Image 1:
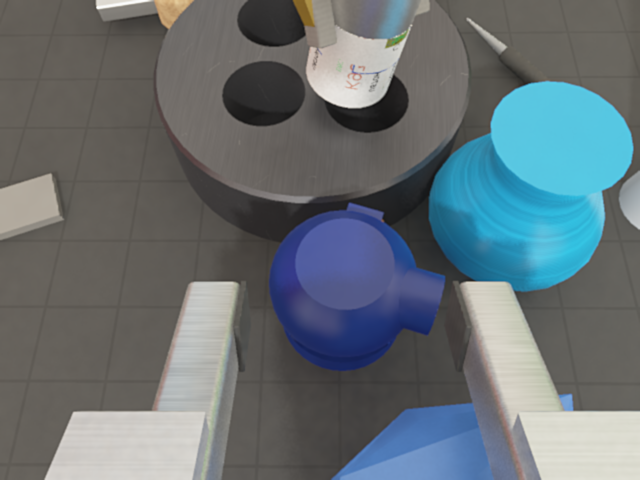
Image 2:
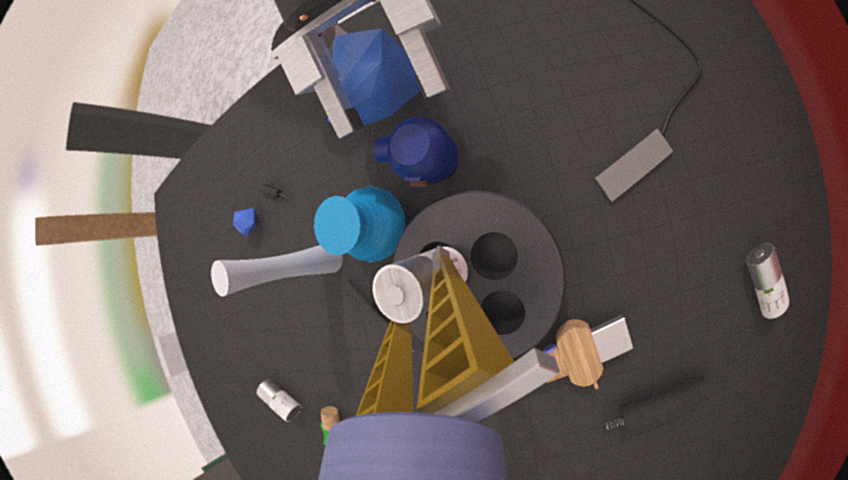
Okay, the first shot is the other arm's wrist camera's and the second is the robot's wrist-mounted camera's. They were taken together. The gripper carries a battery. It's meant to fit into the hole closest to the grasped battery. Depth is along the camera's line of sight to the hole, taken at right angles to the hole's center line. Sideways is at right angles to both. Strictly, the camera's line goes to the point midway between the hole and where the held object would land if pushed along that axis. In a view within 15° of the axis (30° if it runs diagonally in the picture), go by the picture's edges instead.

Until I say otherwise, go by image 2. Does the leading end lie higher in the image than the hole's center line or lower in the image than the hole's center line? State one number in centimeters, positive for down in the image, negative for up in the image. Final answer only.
0.62
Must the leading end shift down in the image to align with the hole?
No
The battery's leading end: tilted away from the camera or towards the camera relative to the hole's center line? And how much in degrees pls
Towards, 10°
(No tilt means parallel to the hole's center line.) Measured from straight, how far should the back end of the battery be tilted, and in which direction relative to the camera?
10°, toward the camera
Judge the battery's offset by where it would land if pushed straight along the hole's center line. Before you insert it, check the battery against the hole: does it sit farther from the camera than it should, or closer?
Closer
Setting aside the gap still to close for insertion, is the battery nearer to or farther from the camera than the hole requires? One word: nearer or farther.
nearer
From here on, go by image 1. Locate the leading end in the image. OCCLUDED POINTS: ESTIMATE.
[347, 75]
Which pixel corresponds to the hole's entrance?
[366, 98]
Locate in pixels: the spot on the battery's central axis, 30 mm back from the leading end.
[365, 13]
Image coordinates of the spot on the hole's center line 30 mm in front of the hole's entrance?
[372, 41]
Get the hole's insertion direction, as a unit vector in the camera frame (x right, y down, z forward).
[0.01, 0.42, 0.91]
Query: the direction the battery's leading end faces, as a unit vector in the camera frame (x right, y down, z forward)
[-0.16, 0.45, 0.88]
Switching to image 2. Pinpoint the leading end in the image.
[446, 269]
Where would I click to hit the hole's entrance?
[438, 264]
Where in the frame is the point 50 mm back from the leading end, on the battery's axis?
[407, 289]
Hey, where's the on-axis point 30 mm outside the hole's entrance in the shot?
[423, 270]
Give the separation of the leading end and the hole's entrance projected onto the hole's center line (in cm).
0.83 cm
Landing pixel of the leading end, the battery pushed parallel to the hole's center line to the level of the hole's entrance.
[449, 267]
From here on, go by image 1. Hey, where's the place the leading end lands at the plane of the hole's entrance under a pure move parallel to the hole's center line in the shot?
[346, 89]
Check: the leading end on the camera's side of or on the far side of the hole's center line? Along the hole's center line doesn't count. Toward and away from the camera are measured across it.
Far side
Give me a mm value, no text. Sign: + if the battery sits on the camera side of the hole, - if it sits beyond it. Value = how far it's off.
-3.8
